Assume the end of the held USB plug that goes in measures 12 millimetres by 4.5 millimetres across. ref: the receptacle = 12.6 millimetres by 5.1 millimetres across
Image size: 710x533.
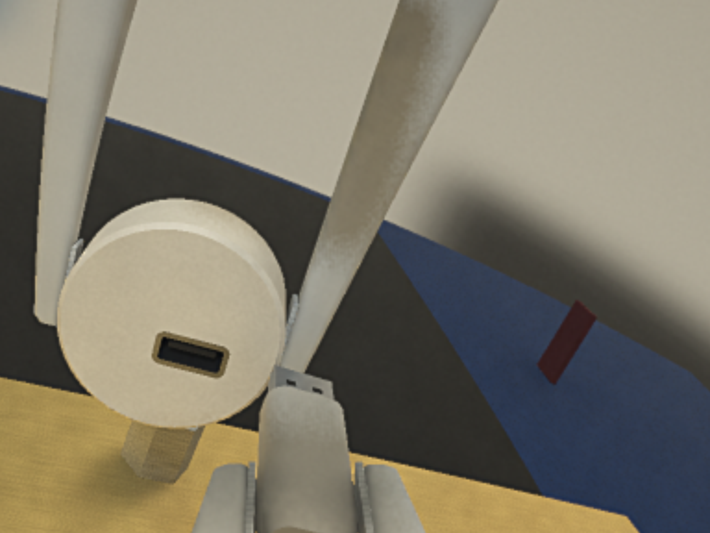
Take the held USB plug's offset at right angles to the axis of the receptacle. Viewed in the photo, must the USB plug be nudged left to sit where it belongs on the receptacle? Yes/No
Yes

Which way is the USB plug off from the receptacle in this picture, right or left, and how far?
Right, 22.1 mm

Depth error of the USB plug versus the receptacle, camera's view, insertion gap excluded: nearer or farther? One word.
farther

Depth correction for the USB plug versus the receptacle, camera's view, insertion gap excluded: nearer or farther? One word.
nearer

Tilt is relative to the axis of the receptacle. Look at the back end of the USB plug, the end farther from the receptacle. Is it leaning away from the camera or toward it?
Toward it

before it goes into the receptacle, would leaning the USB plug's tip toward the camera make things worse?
no

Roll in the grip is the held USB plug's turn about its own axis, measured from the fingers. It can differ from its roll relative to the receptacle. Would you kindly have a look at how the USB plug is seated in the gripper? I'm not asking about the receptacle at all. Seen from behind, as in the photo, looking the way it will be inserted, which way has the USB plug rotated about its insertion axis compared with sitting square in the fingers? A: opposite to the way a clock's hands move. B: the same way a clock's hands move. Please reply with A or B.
B

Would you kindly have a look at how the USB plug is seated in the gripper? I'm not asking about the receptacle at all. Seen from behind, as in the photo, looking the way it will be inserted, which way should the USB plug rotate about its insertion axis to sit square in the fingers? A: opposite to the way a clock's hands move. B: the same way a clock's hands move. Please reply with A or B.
A
